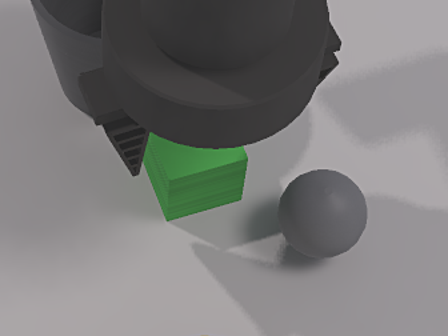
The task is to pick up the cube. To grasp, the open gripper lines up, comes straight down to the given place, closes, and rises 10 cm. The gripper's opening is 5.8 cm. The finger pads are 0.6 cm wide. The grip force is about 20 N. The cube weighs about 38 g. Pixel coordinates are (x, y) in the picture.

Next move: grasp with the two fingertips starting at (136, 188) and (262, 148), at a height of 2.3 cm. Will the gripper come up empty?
No
